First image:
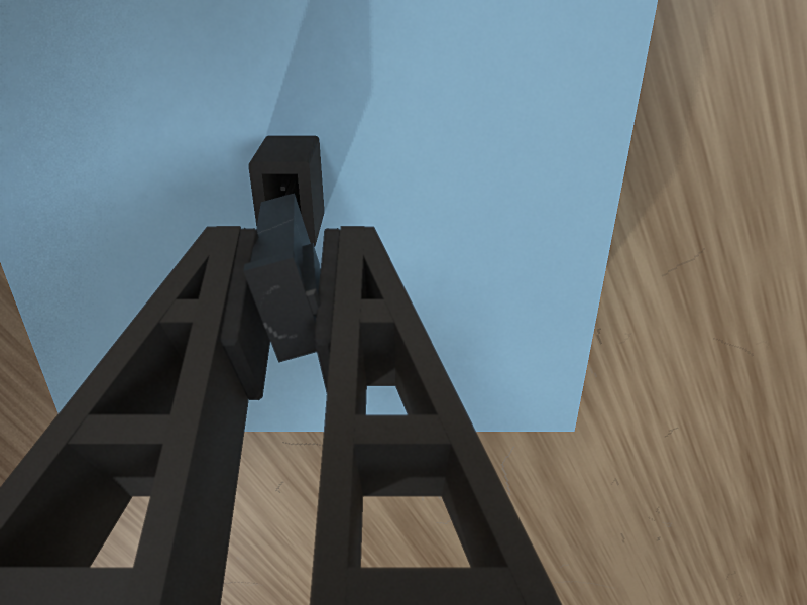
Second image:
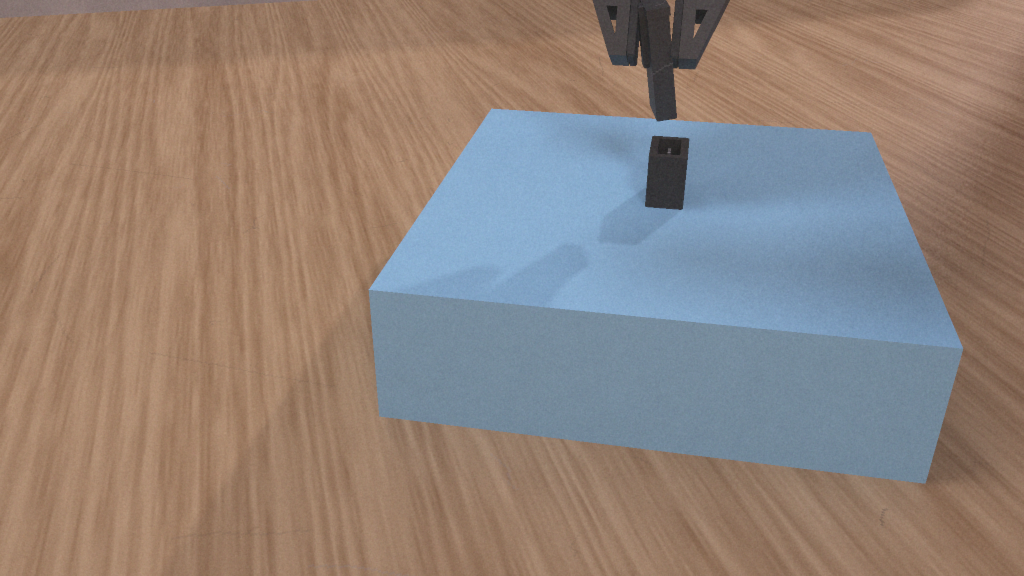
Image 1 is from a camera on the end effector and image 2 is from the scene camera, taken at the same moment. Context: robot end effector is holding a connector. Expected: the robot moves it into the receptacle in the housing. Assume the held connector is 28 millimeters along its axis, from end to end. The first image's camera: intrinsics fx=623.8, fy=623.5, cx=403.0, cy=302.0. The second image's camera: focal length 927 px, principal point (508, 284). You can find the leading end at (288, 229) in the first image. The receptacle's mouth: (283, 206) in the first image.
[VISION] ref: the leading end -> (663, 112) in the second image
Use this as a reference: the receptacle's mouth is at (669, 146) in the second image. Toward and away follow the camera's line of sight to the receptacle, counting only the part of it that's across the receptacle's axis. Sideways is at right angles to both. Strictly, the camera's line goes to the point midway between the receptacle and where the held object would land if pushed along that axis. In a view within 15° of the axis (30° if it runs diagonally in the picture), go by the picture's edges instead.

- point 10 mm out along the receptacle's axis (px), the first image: (272, 232)
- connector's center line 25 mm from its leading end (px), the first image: (286, 300)
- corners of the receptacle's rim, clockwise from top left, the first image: (261, 173), (297, 173), (303, 237), (269, 237)
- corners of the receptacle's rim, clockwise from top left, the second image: (659, 138), (681, 140), (680, 155), (657, 153)
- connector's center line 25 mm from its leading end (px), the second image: (654, 13)
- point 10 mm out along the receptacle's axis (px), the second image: (672, 108)
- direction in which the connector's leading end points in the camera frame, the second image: [0.17, 0.83, 0.53]
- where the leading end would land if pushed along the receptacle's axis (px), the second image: (660, 146)
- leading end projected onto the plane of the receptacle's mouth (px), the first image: (297, 206)
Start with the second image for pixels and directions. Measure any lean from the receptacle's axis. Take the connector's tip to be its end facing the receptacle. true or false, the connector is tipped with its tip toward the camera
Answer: false
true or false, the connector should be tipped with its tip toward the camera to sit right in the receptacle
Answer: true
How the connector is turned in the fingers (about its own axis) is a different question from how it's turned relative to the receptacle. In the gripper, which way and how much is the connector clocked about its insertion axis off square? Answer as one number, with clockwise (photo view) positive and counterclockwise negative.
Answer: -13.1°
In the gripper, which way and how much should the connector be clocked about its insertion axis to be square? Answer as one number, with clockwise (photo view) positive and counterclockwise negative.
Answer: 13.1°
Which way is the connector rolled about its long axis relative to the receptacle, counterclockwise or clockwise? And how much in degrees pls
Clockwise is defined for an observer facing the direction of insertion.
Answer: counterclockwise, 12.7°
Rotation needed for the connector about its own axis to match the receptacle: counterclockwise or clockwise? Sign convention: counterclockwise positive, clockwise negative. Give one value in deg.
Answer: -12.7
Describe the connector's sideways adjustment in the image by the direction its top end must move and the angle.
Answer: Right, 8.8°
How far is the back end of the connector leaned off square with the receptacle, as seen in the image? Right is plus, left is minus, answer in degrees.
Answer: -8.8°
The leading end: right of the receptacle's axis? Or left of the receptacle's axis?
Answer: left
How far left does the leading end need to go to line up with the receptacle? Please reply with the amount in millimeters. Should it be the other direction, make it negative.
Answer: -2.3
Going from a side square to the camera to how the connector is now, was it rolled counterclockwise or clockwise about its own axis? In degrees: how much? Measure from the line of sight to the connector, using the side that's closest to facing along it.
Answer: counterclockwise, 7.9°
